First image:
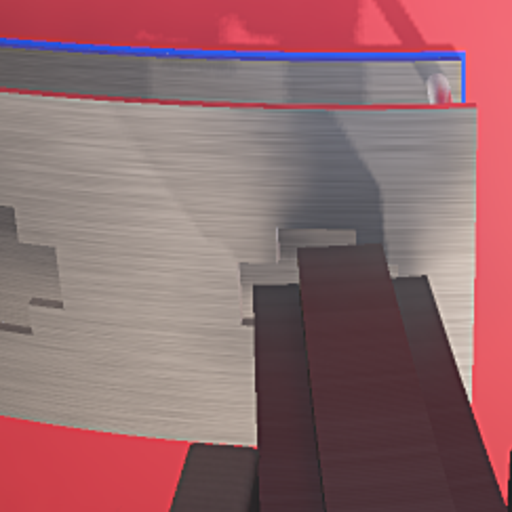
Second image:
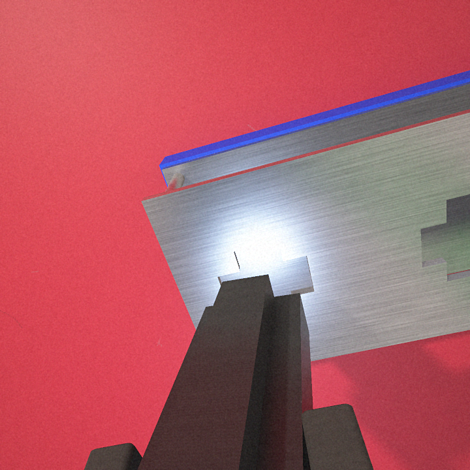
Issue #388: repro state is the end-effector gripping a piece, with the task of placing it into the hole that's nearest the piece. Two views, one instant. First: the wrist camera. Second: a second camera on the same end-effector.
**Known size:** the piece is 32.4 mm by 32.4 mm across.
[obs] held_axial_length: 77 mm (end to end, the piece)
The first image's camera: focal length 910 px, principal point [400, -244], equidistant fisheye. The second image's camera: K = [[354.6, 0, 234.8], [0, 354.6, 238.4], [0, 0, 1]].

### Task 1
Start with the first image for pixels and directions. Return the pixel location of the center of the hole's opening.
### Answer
[318, 297]
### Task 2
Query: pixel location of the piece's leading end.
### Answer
[341, 312]
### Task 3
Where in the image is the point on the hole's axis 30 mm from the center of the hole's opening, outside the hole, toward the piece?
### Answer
[307, 377]
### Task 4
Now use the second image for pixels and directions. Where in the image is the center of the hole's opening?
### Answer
[266, 284]
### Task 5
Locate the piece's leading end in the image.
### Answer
[256, 319]
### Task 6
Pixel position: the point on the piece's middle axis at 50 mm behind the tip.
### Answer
[232, 458]
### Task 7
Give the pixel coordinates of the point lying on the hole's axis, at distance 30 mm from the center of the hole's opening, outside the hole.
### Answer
[274, 343]
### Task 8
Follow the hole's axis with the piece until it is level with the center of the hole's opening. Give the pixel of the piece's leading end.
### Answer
[255, 296]
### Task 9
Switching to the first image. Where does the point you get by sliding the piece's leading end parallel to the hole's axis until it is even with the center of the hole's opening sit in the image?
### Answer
[344, 280]
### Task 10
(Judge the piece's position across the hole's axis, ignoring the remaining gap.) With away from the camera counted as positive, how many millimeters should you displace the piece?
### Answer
4.7 mm
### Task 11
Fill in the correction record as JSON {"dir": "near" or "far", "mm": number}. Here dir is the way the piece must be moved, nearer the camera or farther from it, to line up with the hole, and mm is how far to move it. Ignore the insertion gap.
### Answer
{"dir": "far", "mm": 4.7}
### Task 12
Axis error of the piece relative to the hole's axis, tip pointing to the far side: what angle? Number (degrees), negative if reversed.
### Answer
-6
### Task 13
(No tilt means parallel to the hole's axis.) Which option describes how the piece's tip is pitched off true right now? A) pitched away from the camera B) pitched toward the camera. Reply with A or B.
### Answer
B
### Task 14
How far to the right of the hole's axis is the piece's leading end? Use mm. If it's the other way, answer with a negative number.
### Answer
+4.8
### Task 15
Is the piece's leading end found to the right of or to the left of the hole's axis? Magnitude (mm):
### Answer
right, 4.8 mm
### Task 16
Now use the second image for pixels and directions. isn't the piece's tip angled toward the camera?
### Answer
no
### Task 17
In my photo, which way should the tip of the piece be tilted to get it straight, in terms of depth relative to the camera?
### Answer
Toward the camera
